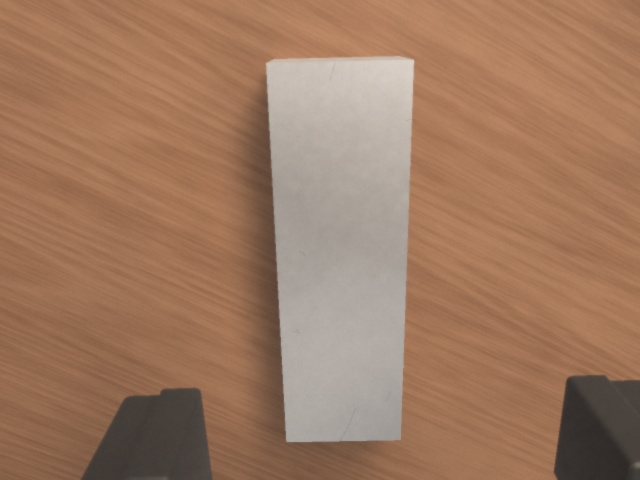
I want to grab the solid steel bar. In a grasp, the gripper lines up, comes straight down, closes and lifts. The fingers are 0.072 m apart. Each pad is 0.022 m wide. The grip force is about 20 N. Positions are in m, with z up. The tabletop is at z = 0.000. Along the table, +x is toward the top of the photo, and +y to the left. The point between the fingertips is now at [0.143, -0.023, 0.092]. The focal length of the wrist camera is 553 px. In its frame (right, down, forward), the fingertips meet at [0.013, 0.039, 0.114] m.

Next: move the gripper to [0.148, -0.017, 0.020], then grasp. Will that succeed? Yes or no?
Yes
